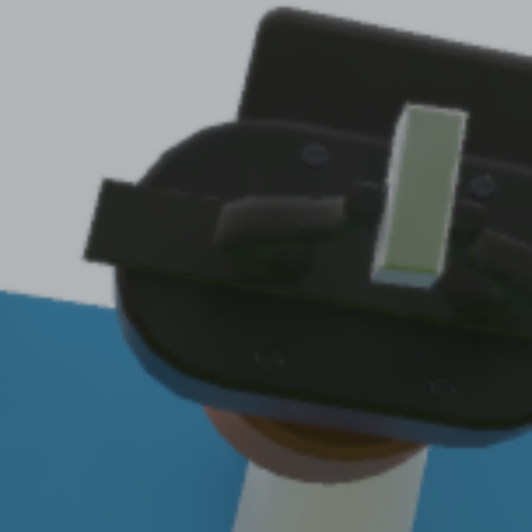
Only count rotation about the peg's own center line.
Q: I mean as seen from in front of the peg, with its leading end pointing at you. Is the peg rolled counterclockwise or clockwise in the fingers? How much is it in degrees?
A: 3° counterclockwise
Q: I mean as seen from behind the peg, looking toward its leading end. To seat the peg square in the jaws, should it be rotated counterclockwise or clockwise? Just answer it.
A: counterclockwise
